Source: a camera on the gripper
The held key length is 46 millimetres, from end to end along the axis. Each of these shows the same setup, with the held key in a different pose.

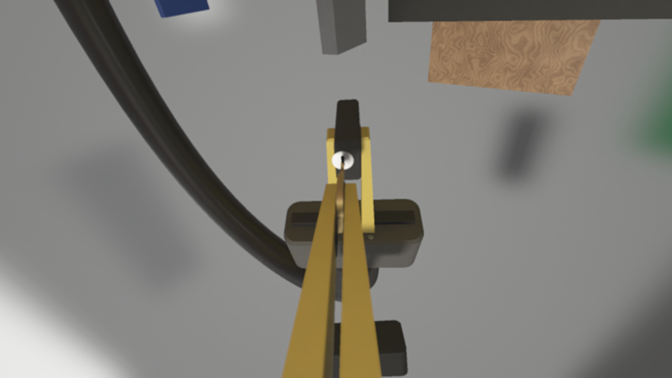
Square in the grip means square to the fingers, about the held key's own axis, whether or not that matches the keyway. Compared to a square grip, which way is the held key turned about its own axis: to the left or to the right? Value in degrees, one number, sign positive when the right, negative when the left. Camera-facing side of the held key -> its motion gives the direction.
0

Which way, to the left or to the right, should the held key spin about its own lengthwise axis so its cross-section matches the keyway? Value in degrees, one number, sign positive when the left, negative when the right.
0

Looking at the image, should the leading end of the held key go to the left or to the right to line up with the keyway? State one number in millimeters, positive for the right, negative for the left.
0.0

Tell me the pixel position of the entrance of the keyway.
(342, 160)

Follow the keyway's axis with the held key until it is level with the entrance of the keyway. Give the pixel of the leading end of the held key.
(342, 160)

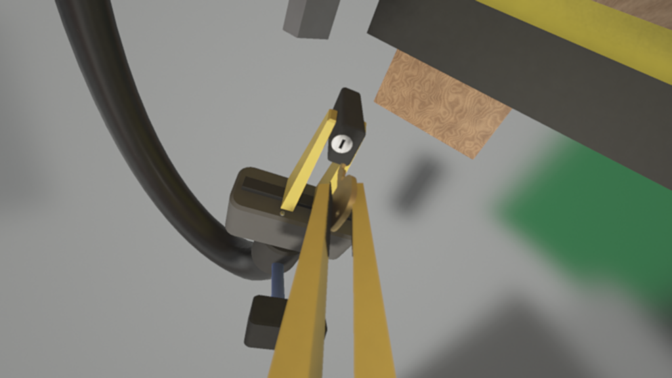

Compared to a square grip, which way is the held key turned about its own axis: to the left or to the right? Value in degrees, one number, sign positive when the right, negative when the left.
32

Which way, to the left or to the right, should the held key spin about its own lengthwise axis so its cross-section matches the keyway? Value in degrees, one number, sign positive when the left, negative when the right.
6

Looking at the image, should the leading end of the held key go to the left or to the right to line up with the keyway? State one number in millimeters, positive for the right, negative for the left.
0.1

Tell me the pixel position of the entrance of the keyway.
(341, 144)

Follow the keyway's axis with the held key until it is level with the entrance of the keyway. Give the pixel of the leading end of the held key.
(341, 149)

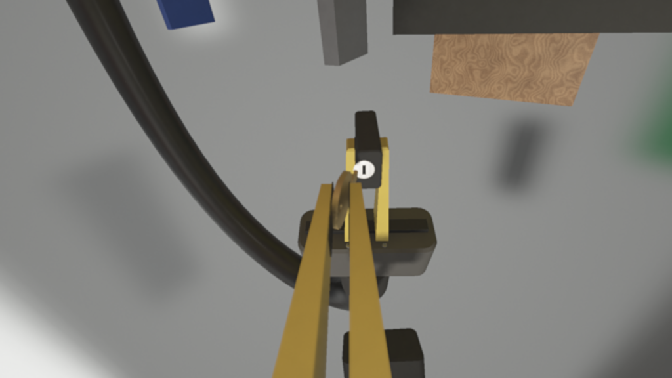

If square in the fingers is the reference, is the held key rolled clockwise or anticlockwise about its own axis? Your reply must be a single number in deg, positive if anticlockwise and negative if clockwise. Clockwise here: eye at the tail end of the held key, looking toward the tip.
-6

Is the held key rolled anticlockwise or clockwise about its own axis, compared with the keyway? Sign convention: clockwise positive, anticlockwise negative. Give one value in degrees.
4

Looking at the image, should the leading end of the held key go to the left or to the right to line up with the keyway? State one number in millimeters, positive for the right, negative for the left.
4.6

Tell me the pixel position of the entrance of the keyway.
(363, 169)

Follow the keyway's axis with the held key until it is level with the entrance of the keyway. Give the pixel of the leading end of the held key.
(356, 166)

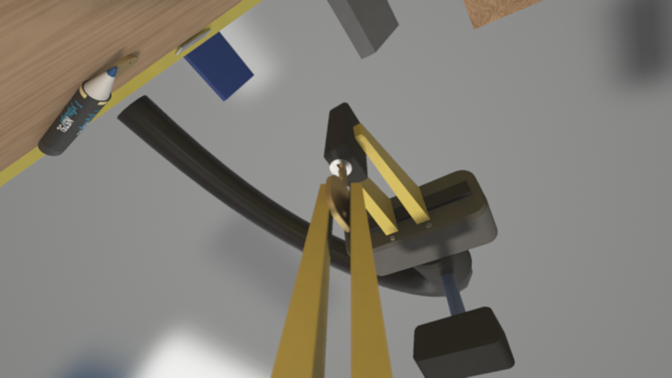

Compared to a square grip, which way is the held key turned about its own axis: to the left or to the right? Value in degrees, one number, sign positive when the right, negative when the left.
-26

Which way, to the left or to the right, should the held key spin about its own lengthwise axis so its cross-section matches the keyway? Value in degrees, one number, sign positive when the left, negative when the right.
3

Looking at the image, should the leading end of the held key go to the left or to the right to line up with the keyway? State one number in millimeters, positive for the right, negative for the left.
-1.2

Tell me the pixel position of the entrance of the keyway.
(340, 168)

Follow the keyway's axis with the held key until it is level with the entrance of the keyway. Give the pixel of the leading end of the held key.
(342, 164)

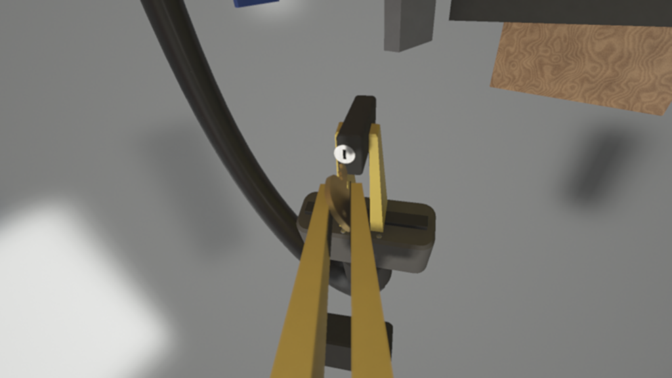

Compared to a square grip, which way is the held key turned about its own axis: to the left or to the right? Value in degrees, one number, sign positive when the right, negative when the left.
-27

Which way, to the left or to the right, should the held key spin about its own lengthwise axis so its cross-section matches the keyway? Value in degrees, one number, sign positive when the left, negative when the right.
-27

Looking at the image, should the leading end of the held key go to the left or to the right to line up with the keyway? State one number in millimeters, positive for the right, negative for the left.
-1.5

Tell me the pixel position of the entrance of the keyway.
(344, 154)

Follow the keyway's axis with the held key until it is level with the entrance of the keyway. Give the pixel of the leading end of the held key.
(346, 156)

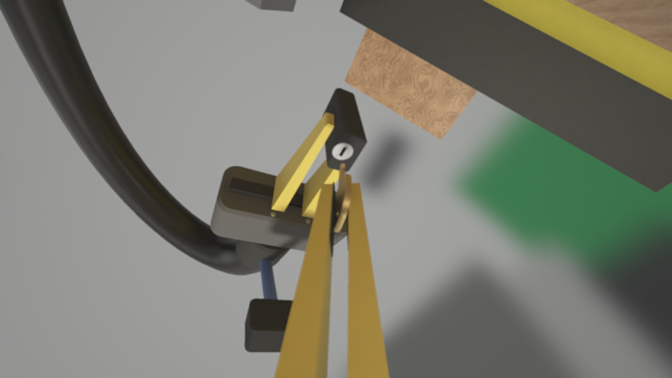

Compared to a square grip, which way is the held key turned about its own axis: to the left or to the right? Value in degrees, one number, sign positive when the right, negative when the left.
19

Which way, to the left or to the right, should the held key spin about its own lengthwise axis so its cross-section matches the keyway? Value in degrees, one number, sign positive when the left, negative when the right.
-10

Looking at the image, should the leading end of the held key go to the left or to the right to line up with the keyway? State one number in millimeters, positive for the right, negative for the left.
1.6

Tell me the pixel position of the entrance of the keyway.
(342, 151)

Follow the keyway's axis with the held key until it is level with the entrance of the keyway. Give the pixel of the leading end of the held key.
(340, 152)
